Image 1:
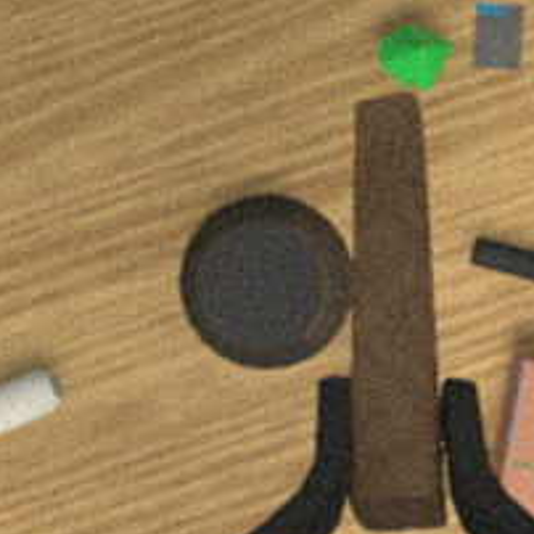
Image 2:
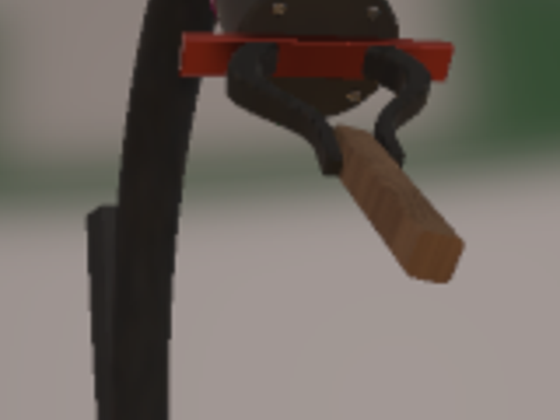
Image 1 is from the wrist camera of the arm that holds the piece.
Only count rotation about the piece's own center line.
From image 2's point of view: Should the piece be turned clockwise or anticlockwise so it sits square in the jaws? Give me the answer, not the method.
Anticlockwise
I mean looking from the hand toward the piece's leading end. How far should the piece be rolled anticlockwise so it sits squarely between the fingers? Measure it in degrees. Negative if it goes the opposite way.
-13
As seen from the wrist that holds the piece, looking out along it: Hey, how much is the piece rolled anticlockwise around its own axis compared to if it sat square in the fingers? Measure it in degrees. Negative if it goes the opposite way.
13
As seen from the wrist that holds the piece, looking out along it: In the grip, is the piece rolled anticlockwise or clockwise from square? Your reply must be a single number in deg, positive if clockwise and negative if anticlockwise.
-13
